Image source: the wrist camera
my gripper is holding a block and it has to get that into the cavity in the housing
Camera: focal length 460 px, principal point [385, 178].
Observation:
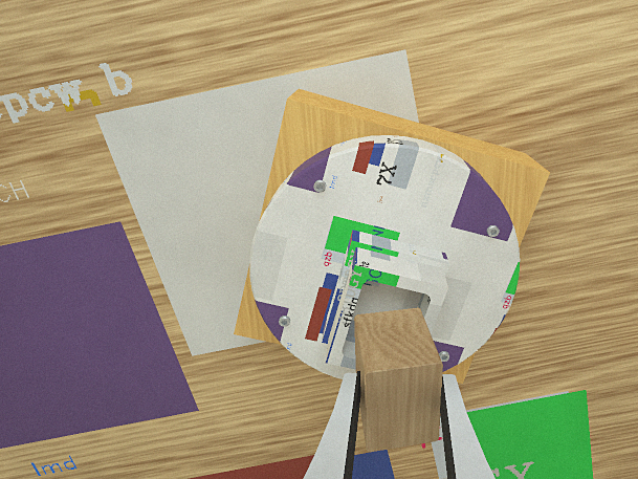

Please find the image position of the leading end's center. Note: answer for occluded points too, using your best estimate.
[387, 347]
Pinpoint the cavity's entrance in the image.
[385, 326]
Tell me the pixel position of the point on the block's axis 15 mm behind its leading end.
[397, 385]
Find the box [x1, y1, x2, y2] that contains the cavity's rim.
[340, 279, 432, 369]
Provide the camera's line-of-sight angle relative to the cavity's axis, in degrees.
36
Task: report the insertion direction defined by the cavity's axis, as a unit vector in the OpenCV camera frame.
[-0.04, -0.31, 0.95]
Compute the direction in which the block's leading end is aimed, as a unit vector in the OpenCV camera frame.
[-0.18, -0.35, 0.92]
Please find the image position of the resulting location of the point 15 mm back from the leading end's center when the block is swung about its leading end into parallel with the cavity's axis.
[390, 384]
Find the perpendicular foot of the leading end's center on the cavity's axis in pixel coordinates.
[387, 350]
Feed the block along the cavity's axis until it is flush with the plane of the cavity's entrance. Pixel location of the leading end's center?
[386, 323]
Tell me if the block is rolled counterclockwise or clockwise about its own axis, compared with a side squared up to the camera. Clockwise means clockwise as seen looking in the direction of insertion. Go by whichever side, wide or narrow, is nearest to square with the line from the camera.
clockwise
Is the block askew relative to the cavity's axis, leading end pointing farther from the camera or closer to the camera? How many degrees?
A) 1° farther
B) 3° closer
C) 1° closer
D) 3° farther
B
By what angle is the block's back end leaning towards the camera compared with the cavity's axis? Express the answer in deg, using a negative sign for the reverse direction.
-3
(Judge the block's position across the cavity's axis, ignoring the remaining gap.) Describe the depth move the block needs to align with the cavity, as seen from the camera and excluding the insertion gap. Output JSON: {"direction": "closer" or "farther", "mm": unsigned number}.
{"direction": "farther", "mm": 0.9}
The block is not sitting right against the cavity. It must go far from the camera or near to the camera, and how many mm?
Far from the camera, by 0.9 mm.
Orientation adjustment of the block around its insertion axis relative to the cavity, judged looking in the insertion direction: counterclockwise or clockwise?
clockwise
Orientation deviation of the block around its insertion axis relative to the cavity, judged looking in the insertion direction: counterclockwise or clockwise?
counterclockwise
